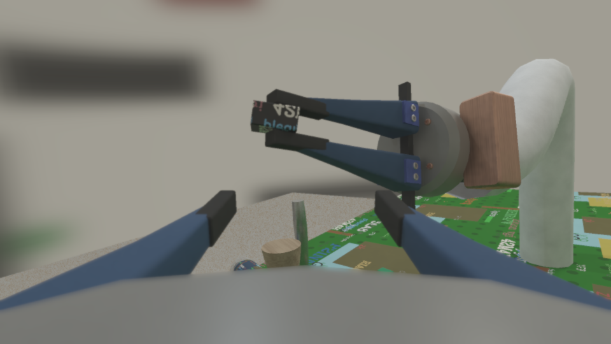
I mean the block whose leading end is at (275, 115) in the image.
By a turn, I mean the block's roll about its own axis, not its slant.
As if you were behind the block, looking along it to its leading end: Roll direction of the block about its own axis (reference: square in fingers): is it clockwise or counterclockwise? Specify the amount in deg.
Counterclockwise, 5°
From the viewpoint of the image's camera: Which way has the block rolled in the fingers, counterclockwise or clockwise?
Clockwise
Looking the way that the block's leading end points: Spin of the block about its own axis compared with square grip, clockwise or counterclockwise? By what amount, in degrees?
Counterclockwise, 5°
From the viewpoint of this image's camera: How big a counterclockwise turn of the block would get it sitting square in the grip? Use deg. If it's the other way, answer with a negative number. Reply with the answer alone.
5
